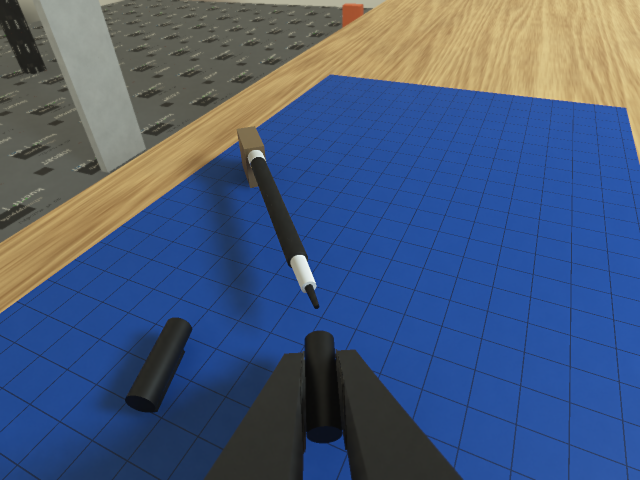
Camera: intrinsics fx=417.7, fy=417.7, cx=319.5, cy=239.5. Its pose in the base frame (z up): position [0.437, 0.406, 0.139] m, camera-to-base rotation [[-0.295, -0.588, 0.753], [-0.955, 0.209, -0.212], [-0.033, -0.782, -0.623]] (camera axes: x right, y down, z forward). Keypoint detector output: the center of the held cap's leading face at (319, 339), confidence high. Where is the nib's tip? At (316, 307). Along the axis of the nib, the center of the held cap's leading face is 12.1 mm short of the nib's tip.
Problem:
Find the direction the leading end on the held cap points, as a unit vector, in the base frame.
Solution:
[0.97, -0.25, 0.02]
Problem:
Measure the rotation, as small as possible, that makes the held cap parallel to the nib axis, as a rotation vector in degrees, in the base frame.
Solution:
[0, 1, 15]
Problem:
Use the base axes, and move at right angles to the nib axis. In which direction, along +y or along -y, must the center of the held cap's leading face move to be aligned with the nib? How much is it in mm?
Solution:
-y, 3 mm
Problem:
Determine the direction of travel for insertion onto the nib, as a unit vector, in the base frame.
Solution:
[1.00, 0.00, 0.00]
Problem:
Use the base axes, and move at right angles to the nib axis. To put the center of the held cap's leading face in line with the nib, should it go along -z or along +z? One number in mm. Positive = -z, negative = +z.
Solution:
-3
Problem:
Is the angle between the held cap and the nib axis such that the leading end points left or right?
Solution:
right
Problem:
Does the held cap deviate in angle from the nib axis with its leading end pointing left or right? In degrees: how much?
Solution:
right, 14°
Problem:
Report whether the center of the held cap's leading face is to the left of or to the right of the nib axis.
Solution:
left
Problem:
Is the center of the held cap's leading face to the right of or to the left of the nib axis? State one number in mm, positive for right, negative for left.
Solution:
-4
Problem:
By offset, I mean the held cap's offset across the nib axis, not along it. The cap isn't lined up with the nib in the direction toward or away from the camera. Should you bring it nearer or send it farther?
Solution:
Nearer
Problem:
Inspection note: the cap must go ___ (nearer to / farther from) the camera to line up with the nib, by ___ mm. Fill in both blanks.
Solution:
Nearer to, 3 mm
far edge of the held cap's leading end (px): (322, 347)
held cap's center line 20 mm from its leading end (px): (321, 389)
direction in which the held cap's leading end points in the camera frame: [-0.05, -0.63, 0.77]
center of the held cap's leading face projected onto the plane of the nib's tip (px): (309, 315)
